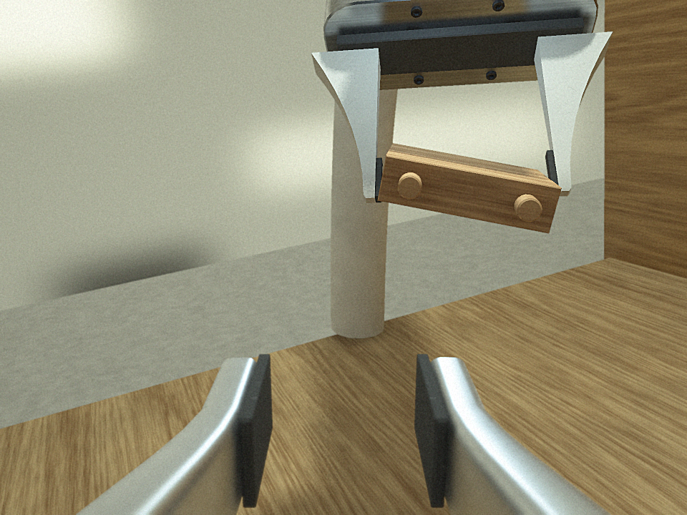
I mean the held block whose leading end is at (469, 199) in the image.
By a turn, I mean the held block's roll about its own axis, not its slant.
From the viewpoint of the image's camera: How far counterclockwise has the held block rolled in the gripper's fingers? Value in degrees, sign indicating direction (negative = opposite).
-13
